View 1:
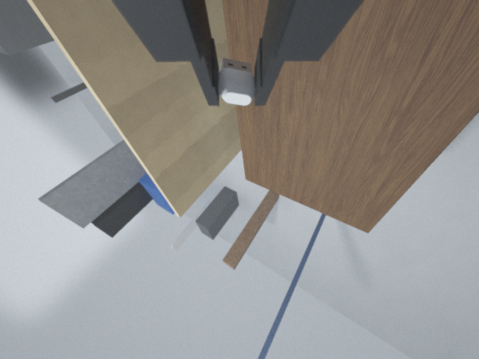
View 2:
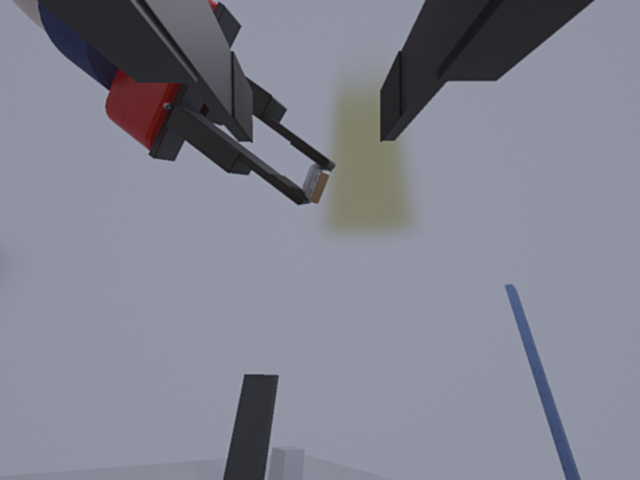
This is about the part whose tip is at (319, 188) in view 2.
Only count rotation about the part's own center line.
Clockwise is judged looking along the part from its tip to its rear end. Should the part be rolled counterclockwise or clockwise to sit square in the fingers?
Clockwise
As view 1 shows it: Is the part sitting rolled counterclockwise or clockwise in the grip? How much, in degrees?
13° clockwise
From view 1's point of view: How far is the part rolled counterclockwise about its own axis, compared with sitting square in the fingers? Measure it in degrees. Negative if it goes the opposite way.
-13
